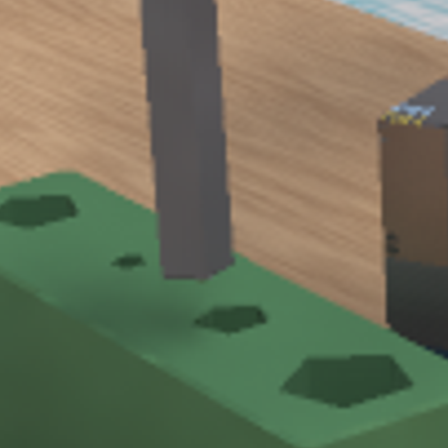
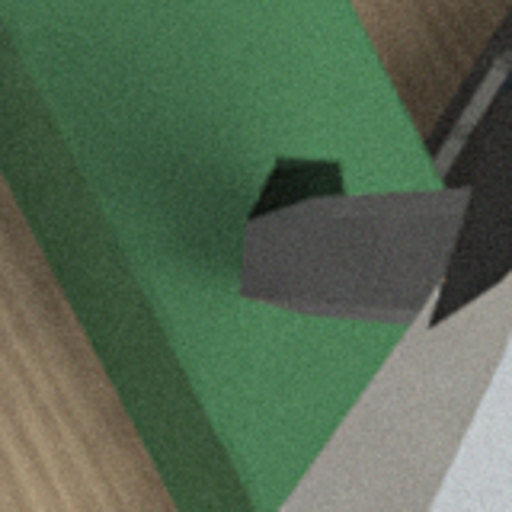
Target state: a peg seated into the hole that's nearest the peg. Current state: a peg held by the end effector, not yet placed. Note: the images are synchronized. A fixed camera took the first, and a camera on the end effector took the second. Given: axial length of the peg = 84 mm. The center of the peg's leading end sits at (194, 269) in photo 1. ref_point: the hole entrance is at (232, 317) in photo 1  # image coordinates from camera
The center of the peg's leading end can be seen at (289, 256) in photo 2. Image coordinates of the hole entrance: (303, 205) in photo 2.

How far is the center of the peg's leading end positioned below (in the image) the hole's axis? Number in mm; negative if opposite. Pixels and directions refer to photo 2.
5.1

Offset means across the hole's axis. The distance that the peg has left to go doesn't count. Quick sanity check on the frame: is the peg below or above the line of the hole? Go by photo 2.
Below

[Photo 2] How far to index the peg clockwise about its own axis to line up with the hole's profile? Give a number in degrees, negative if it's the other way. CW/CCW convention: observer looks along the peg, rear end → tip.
22

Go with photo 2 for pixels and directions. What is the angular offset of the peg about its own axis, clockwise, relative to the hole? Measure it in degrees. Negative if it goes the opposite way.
-22

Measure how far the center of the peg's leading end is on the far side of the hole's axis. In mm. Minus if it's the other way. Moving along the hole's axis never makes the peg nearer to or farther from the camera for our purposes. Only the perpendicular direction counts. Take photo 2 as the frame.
-4.9

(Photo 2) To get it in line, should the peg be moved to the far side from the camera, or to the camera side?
To the far side from the camera, 4.9 mm.
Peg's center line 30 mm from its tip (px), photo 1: (179, 73)
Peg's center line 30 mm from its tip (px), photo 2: (420, 258)
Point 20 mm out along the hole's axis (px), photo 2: (380, 201)
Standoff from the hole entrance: 10.1 mm
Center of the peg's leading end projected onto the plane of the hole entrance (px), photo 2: (253, 255)
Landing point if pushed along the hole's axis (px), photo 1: (199, 332)

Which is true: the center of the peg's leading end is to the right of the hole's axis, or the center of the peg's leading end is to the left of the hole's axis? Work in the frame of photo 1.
Left

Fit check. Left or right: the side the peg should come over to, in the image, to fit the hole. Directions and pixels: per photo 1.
Right
